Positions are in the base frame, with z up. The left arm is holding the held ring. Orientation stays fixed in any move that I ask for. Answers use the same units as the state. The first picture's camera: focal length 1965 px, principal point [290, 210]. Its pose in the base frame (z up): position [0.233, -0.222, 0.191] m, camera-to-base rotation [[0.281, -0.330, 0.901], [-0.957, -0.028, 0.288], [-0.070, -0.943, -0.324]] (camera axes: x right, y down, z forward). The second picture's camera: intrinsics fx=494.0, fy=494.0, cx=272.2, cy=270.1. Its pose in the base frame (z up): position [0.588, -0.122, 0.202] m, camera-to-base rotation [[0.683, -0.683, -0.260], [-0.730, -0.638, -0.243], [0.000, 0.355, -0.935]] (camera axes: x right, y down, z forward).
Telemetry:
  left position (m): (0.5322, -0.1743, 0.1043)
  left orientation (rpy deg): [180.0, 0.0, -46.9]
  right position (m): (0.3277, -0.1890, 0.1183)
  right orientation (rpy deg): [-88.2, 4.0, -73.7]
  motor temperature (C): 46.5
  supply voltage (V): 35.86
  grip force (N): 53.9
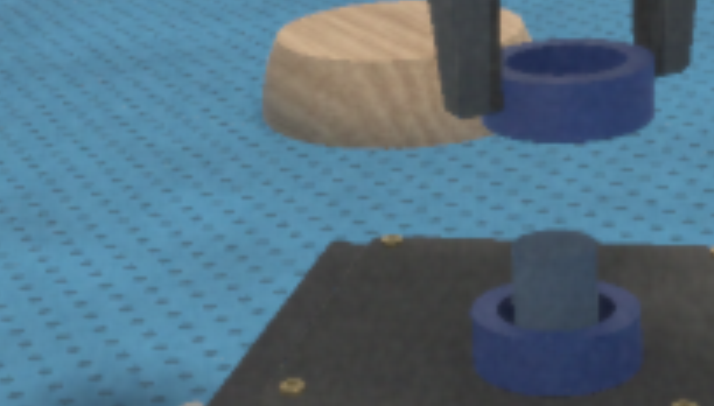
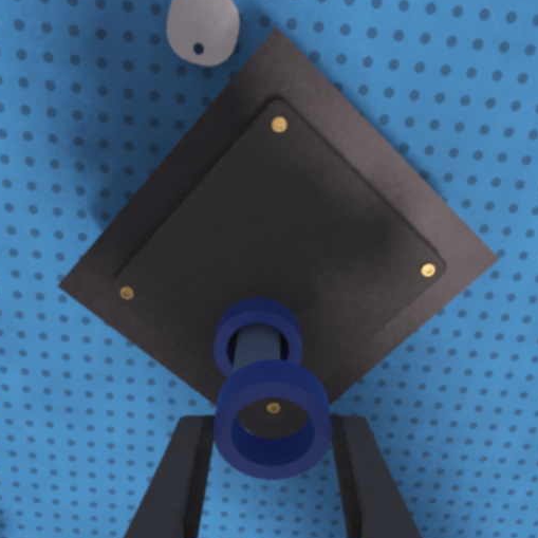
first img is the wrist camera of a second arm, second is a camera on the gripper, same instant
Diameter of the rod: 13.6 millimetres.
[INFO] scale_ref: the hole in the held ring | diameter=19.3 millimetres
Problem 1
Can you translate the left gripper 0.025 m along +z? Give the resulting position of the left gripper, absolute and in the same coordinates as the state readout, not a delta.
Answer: (0.5322, -0.1743, 0.1293)
